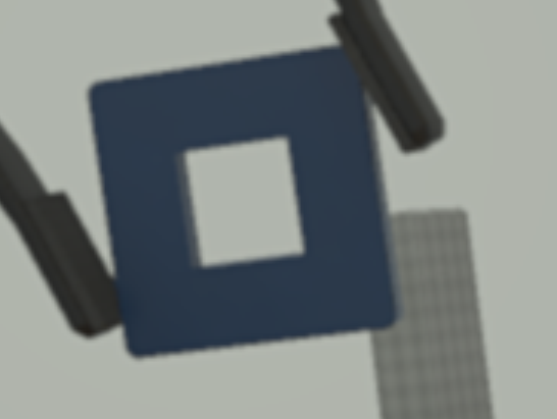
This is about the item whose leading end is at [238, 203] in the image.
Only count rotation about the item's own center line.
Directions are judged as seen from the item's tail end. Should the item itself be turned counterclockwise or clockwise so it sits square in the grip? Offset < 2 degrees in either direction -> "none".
clockwise
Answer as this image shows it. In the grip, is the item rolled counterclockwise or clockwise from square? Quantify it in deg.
clockwise, 22 degrees
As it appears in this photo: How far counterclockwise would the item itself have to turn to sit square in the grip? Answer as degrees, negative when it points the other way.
22
